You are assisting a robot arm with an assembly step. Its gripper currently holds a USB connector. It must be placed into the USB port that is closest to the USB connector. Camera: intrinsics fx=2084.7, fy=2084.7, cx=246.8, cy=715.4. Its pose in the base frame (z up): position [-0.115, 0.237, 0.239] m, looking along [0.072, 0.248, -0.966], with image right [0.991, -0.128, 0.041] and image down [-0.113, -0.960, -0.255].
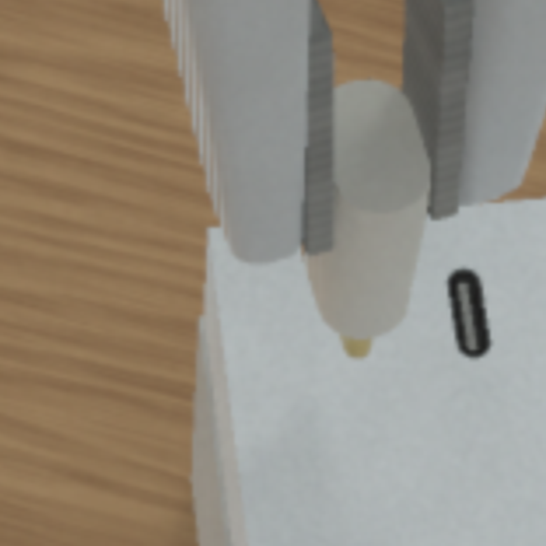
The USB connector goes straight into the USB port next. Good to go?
Not yet. Swing the USB connector's top 2 degrees towards the camera, pivoting on its bottom. Roll it 8 degrees clockwise, as seen from its top. Move the USB connector 10.2 mm right and 8.3 mm away from the camera. Then push it straight in.
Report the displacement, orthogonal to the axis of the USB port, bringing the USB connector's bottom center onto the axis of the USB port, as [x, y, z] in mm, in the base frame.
[12.6, 3.8, 0.0]
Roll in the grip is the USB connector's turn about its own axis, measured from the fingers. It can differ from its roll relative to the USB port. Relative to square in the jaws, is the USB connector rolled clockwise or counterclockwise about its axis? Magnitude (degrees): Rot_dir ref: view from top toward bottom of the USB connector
Clockwise, 3 degrees
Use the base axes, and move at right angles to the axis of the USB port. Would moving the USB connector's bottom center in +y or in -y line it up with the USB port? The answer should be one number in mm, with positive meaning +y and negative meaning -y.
3.8
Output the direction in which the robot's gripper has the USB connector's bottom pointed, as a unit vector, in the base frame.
[0.01, -0.04, -1.00]
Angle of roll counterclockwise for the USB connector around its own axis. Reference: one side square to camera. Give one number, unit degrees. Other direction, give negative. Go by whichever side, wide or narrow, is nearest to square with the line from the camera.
23
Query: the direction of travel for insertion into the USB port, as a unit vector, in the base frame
[0.00, 0.00, -1.00]
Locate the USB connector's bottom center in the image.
[348, 317]
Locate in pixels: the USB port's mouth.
[468, 313]
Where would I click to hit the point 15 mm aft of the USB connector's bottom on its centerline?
[361, 226]
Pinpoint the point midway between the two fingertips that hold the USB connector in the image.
[366, 201]
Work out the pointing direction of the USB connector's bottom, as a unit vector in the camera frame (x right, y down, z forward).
[-0.03, 0.29, 0.96]
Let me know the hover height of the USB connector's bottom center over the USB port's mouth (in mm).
9.9 mm
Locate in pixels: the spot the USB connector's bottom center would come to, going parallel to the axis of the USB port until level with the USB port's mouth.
[338, 365]
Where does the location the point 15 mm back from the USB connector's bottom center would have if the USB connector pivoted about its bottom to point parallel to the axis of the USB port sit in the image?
[364, 233]
